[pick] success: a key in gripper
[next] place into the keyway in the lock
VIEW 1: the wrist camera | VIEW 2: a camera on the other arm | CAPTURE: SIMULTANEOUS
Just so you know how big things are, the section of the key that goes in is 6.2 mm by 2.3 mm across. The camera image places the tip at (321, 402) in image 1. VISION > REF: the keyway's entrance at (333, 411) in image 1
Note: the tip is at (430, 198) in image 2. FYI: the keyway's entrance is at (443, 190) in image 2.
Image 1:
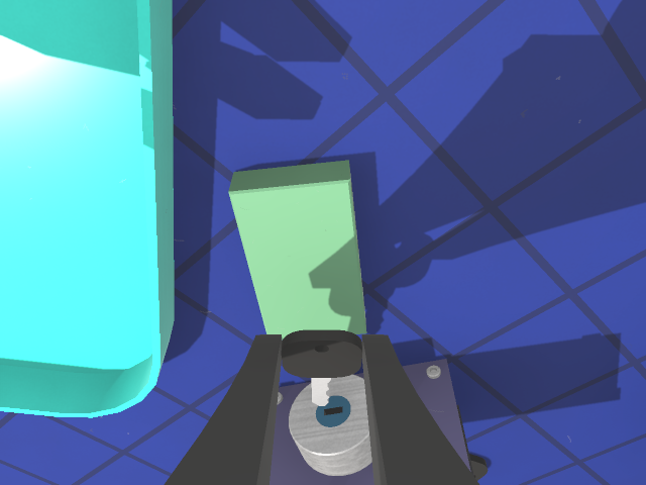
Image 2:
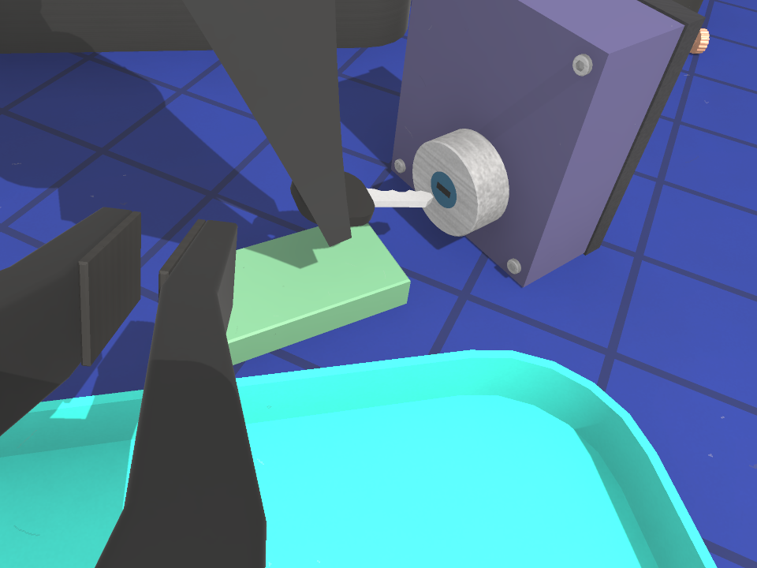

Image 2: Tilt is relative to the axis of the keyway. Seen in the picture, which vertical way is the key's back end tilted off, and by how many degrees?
Up, 21°
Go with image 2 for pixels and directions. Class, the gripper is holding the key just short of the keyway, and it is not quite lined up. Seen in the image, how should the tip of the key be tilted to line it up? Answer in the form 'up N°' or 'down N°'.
up 21°
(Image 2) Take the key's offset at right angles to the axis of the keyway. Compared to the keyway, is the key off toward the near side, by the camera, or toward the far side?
Toward the near side, 2.2 mm.
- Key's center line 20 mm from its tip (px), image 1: (321, 375)
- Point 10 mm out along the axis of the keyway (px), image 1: (325, 393)
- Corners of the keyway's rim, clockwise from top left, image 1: (323, 409), (342, 406), (342, 412), (323, 415)
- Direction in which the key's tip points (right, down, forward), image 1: [0.00, 0.63, 0.78]
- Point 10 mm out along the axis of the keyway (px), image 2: (419, 200)
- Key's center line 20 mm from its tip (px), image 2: (372, 197)
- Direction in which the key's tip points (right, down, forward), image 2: [0.89, -0.05, 0.46]
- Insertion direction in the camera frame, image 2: [0.80, -0.40, 0.45]
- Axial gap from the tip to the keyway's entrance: 7.1 mm
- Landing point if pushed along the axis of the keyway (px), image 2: (448, 190)
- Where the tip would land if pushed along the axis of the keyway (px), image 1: (327, 415)
